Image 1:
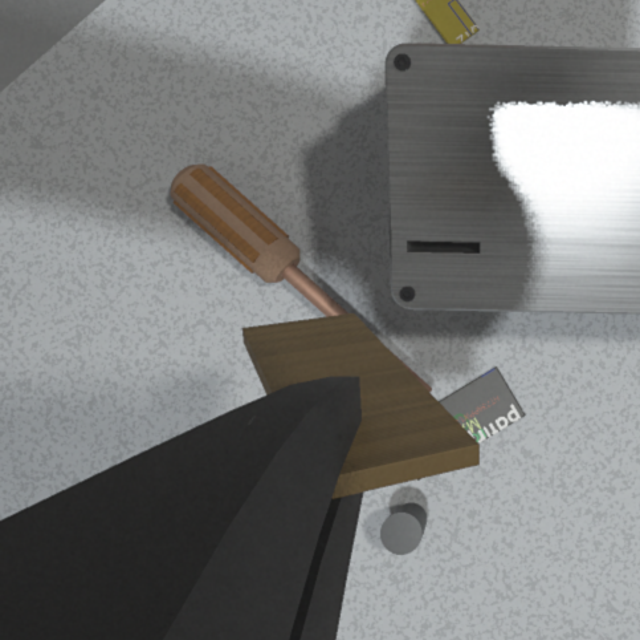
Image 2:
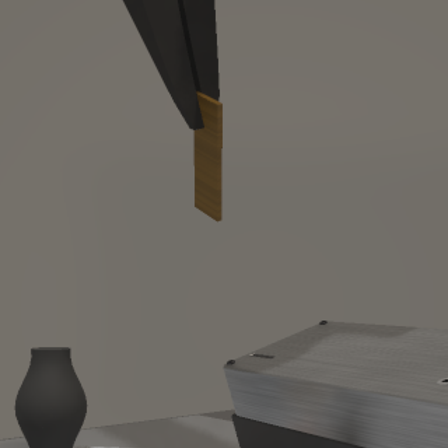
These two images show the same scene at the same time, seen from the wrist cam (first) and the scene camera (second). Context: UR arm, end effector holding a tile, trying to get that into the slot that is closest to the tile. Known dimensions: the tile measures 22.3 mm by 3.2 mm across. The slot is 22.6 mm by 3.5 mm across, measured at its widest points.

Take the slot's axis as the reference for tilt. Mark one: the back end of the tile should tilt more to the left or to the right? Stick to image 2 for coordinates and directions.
left

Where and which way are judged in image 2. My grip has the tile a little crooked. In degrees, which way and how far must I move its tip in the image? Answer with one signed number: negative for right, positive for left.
-13.4°

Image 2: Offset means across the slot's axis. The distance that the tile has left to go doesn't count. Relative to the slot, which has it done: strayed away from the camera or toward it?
away

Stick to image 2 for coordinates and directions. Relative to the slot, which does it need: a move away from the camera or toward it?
toward

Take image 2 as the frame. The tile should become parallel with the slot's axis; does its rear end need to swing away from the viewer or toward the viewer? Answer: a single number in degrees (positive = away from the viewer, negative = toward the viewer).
23.8

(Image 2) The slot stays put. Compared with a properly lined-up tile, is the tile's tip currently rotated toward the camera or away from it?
The tip is rotated 23.8° away from the camera.

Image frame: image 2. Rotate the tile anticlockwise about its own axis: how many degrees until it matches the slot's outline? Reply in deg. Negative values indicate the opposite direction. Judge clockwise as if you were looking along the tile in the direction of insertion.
-1.2
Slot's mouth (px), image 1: (443, 247)
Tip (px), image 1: (300, 327)
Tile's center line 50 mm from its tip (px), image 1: (363, 418)
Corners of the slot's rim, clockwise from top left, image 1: (406, 241), (479, 242), (479, 253), (406, 252)
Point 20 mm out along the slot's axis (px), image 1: (434, 262)
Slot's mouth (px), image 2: (262, 355)
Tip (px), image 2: (208, 213)
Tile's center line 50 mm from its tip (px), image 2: (207, 131)
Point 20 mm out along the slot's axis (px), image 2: (253, 322)
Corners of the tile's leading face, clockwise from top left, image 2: (194, 207), (199, 205), (221, 220), (217, 222)
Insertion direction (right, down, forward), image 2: [0.25, 0.95, 0.20]
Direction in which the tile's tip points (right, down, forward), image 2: [-0.03, 0.83, 0.56]
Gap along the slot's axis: 85 mm
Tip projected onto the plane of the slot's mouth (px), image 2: (246, 353)
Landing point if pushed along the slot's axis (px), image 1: (382, 243)

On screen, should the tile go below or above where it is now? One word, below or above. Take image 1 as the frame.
below

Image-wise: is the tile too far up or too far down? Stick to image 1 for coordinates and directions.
Too far up
